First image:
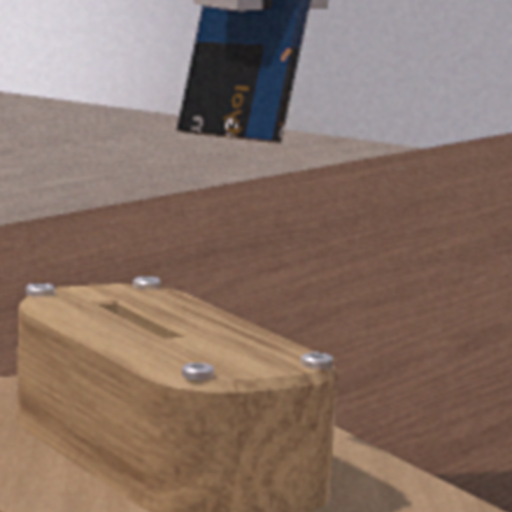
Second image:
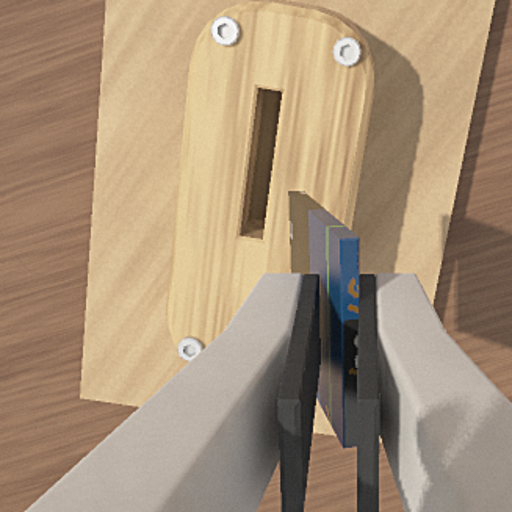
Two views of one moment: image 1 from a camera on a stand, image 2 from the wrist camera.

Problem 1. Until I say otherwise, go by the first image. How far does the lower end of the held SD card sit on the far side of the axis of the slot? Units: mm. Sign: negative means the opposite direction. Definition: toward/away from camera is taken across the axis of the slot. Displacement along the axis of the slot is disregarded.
-2.4
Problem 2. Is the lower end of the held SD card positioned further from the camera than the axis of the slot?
No
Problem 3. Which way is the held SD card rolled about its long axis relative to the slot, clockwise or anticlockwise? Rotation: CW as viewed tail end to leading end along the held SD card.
Anticlockwise
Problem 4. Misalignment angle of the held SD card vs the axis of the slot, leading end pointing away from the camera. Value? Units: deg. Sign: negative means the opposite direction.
-12
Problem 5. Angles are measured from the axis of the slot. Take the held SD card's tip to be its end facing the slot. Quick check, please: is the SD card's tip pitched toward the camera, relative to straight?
Yes
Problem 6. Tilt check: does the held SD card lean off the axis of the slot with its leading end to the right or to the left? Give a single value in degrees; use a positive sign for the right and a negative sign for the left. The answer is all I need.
-9
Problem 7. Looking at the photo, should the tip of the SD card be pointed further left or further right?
It should be pointed further right.
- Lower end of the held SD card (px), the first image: [227, 137]
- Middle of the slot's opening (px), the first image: [140, 318]
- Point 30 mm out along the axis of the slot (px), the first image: [148, 132]
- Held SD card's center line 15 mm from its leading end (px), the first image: [246, 43]
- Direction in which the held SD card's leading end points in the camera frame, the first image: [-0.20, 0.98, 0.00]
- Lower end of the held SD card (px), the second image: [298, 274]
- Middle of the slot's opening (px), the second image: [260, 166]
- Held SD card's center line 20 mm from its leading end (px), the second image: [327, 315]
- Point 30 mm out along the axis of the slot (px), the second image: [235, 209]
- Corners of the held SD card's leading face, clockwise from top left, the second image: [288, 191], [303, 190], [307, 353], [293, 354]
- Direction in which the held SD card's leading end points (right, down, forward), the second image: [-0.25, -0.26, 0.93]
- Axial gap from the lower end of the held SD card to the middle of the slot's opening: 30.2 mm
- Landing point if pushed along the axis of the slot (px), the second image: [310, 219]
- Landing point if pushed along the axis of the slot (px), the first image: [218, 325]
